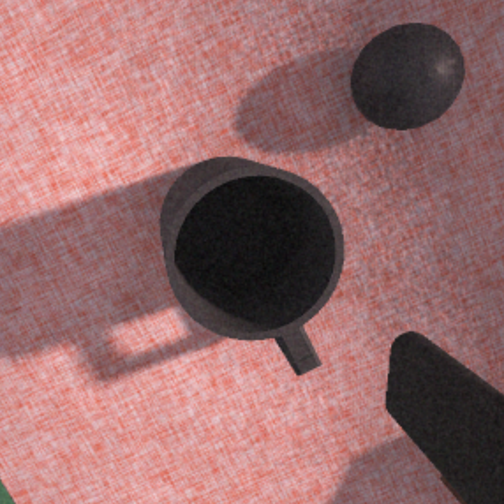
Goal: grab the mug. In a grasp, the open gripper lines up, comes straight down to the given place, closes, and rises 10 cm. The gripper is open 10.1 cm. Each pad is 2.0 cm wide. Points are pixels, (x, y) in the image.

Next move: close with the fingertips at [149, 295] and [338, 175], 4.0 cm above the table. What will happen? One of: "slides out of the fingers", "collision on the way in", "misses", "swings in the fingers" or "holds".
holds
